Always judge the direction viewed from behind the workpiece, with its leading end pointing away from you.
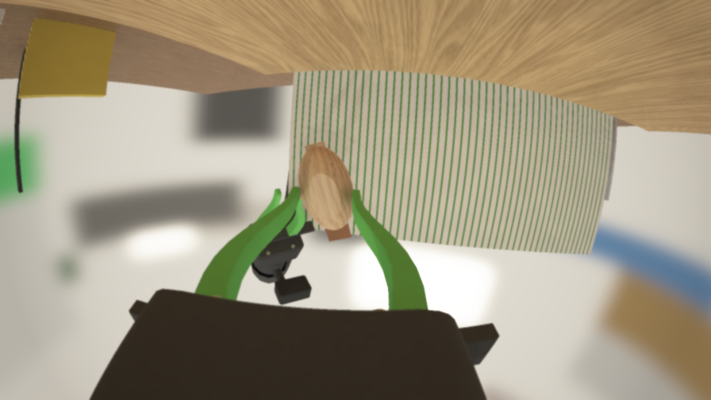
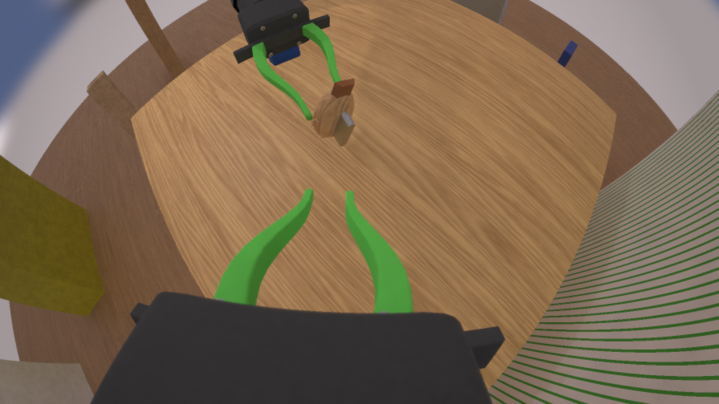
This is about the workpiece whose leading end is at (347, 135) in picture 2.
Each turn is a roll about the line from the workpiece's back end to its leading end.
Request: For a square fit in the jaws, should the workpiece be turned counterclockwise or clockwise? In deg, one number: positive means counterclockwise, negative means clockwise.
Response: -16
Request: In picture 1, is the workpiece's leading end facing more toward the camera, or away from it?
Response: away
